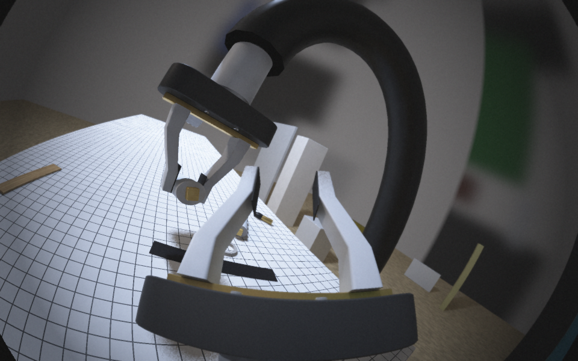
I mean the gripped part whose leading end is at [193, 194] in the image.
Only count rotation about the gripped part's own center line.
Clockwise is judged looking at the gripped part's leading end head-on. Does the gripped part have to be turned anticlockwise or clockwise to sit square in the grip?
Clockwise
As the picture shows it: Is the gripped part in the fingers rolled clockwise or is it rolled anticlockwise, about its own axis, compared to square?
Anticlockwise
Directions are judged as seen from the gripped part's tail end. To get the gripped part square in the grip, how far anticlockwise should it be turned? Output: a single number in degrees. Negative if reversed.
14
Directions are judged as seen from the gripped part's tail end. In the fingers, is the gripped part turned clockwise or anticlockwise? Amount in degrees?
Clockwise, 14°
